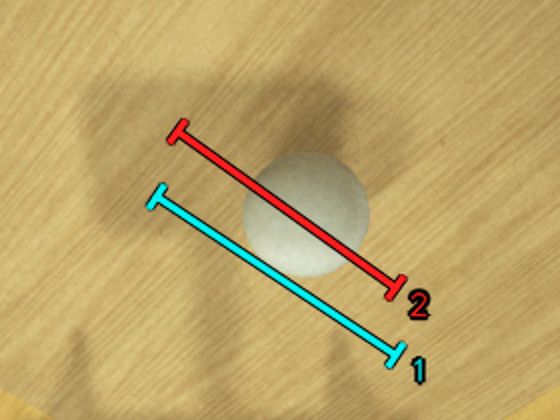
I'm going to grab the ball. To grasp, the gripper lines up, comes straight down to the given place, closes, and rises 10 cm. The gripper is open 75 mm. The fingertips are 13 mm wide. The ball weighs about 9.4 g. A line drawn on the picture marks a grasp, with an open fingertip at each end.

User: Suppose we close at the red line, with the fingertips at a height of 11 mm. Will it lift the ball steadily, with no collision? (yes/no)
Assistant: yes
